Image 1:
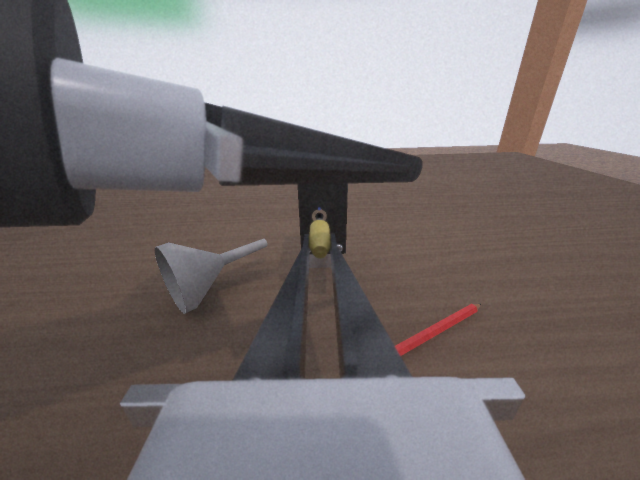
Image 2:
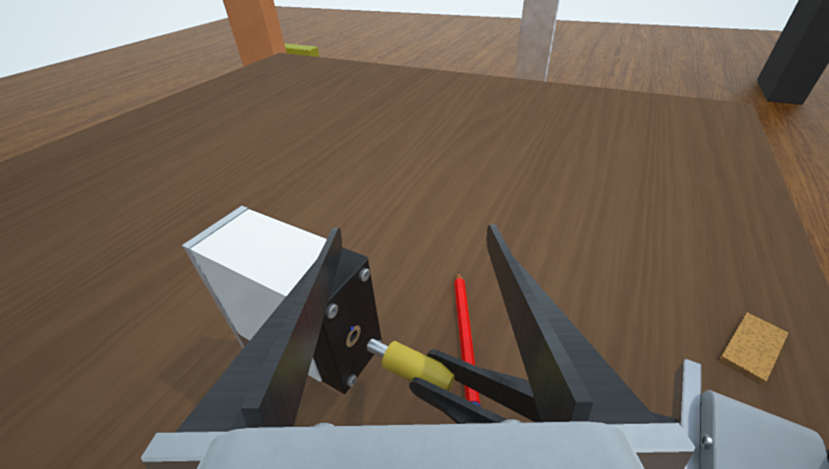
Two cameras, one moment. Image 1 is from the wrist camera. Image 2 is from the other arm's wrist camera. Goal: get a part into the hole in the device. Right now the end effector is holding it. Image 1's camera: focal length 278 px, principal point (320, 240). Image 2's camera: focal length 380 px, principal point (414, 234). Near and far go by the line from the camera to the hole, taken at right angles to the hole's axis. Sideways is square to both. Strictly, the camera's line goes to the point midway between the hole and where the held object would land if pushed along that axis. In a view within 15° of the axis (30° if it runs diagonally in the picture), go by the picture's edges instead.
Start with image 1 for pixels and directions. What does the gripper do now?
It's lined up and straight, so push it straight in.
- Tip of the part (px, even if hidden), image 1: (319, 221)
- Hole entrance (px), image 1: (319, 216)
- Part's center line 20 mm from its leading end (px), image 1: (319, 235)
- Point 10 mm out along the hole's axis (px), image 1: (319, 222)
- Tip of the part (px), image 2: (369, 343)
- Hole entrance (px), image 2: (353, 336)
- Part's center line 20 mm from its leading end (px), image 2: (407, 363)
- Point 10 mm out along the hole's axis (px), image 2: (371, 345)
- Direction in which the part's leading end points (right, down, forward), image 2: [-0.87, -0.29, 0.41]
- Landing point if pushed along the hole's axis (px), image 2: (353, 336)
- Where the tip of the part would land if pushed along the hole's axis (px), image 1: (319, 216)
